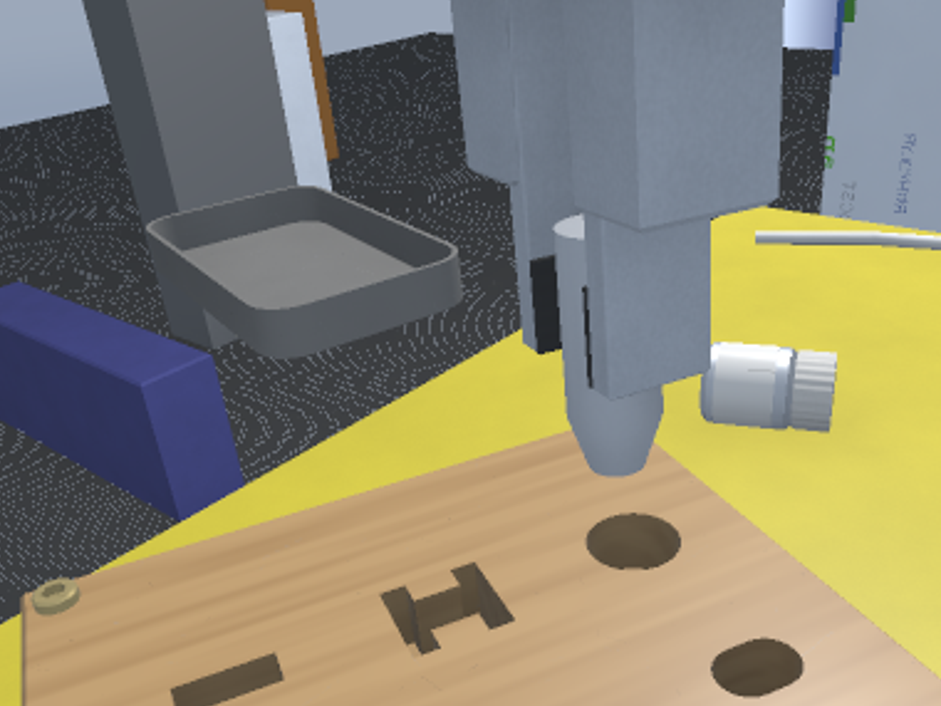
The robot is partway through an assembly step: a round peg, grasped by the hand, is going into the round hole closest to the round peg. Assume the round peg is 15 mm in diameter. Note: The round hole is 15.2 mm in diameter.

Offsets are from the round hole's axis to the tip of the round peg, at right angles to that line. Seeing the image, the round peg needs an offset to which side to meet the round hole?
The right
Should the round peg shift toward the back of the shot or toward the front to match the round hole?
Toward the front
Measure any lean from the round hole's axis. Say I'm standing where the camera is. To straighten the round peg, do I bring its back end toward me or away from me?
Toward
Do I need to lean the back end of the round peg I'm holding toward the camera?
Yes.
